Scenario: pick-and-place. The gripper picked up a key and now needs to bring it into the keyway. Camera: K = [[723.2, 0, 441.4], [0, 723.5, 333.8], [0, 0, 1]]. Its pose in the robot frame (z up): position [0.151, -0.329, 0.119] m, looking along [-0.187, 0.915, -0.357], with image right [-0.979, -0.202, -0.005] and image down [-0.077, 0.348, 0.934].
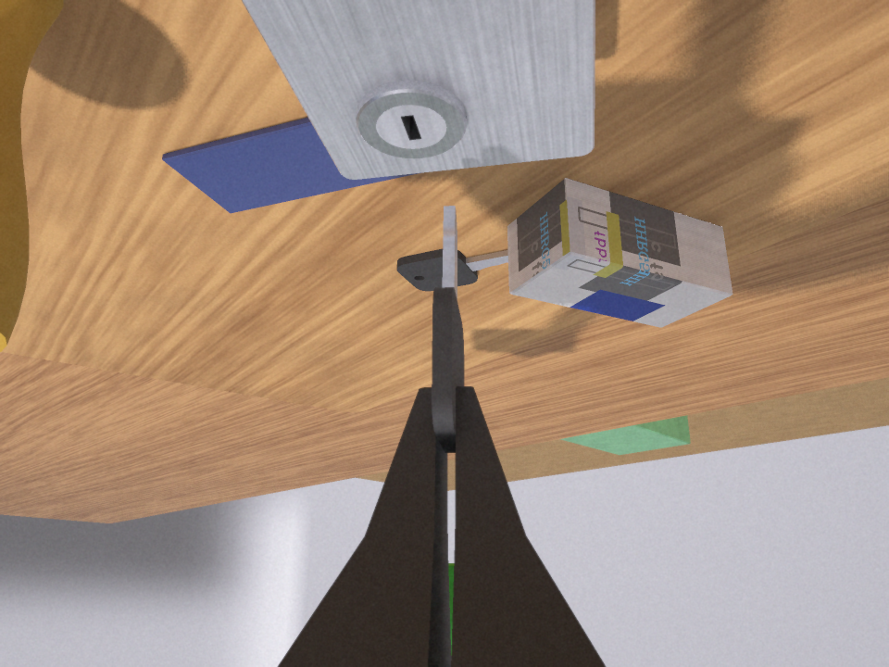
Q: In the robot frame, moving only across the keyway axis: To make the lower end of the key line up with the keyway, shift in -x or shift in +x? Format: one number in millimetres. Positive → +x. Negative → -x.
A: 9.0

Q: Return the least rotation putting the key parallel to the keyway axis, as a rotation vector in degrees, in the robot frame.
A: [0, 0, 0]

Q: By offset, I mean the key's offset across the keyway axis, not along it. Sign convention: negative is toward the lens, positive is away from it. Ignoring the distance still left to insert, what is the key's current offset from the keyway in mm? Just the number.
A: 9.5

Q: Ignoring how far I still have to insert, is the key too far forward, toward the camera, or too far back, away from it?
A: It's too far back.

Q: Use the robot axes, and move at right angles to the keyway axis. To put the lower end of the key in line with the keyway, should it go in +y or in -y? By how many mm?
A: -y, 8.0 mm

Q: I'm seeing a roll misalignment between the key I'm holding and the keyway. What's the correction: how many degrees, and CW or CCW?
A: 4.7° CCW

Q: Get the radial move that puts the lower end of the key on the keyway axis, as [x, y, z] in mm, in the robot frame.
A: [9.0, -8.0, 0.0]
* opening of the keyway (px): x=411, y=127
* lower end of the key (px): x=449, y=208
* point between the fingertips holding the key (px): x=451, y=398
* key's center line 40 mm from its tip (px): x=449, y=412
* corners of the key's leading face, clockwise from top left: x=443, y=206, x=455, y=205, x=456, y=211, x=444, y=211
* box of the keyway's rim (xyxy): [400, 114, 421, 140]
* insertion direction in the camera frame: [0.01, -0.93, 0.36]
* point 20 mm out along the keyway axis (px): x=409, y=223
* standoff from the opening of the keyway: 11.3 mm
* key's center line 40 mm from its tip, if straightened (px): x=449, y=412
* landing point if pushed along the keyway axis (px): x=450, y=158
